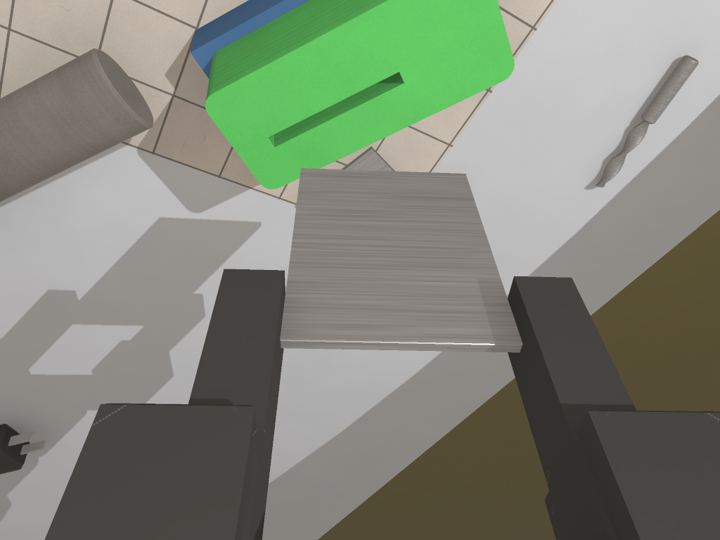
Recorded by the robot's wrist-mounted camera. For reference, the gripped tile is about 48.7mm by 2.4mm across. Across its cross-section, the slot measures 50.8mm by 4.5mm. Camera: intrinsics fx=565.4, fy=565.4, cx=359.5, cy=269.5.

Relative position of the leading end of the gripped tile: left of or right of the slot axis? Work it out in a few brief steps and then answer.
Leading end at [383, 174], slot at [334, 111]
Gap along the axis ≈ 40.3 mm
Pushed straight in, it lands at [365, 109]
Its miss has a component of 30.9 px right
Scale that way ≈ 2.89 px/mm
Offset = 30.9 / 2.89 = 10.7 mm
Answer: right
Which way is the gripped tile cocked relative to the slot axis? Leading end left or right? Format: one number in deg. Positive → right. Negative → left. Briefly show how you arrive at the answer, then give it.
Leading end at [383, 174]
50 mm back along its center line: [395, 283]
If it were straight, that would be at [416, 294]
The difference has a component of 18.4 px left
At about 4.35 px/mm, that's 18.4 / 4.35 = 4.2 mm
Its rear end leans asin(4.2 / 50) = 5° that way, so its leading end points right
Answer: 5
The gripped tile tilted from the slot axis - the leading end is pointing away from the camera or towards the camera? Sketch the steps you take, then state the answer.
Leading end at [383, 174]
50 mm back along its center line: [395, 283]
If it were straight, that would be at [416, 294]
The difference has a component of 14.5 px towards the camera
At about 2.97 px/mm, that's 14.5 / 2.97 = 4.9 mm
Its rear end leans asin(4.9 / 50) = 6° that way, so its leading end points away from the camera
Answer: away
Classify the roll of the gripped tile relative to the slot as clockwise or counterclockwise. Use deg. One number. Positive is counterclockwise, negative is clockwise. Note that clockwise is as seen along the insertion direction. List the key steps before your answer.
Across its leading end, its midline runs from [301, 171] to [464, 176]
Matched to the slot, that would run from [311, 204] to [461, 141]
So it's rolled about 28° clockwise
Answer: -28
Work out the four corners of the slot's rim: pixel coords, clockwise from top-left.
[267, 138], [399, 72], [404, 83], [274, 147]
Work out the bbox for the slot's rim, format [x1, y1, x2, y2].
[267, 72, 404, 147]
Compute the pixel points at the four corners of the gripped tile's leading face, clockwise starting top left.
[300, 167], [465, 173], [464, 180], [301, 175]
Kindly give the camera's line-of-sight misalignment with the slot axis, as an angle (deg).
28°
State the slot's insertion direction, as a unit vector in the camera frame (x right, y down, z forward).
[-0.12, -0.68, 0.72]
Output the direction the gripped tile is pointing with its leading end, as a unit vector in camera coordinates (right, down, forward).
[-0.02, -0.63, 0.78]
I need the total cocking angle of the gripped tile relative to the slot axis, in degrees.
7°
